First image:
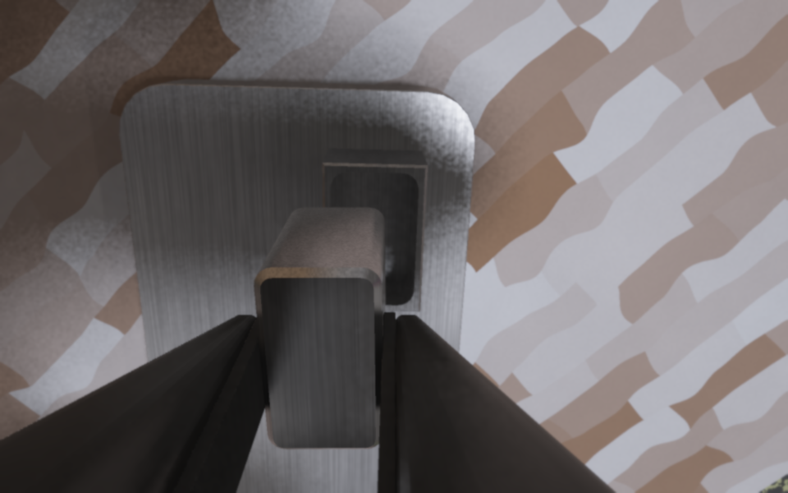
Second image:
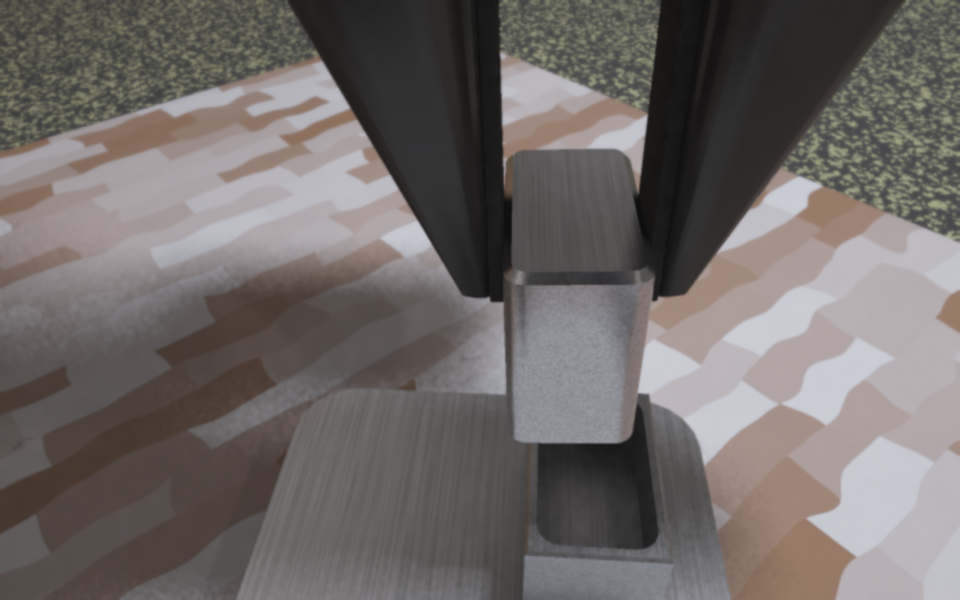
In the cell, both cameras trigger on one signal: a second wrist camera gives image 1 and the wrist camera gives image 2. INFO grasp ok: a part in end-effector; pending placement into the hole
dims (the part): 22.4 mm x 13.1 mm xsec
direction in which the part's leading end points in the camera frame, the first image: [0.00, -0.35, 0.94]
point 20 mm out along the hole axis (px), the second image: (608, 355)

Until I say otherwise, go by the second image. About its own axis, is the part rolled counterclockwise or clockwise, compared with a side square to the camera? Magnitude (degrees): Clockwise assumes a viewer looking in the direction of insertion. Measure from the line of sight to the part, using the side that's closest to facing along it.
counterclockwise, 5°
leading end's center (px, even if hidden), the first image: (339, 281)

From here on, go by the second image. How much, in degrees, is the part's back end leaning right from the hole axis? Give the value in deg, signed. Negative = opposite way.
-1
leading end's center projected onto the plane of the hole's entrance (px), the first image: (345, 241)
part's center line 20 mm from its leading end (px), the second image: (571, 226)

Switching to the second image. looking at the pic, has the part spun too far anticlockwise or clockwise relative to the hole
anticlockwise

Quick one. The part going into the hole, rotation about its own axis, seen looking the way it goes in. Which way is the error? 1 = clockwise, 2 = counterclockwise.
2
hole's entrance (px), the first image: (373, 241)
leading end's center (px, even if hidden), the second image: (565, 369)
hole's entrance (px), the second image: (593, 464)
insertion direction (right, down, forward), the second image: [0.02, 0.76, 0.65]
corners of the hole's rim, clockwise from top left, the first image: (330, 171), (419, 173), (413, 305), (331, 304)
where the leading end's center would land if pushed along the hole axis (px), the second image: (557, 462)

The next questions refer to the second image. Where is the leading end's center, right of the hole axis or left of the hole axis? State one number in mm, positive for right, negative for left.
-4.7

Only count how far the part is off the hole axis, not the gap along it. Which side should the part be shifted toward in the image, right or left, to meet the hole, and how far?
Right, 4.7 mm
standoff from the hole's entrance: 17.6 mm
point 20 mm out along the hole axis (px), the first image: (372, 288)
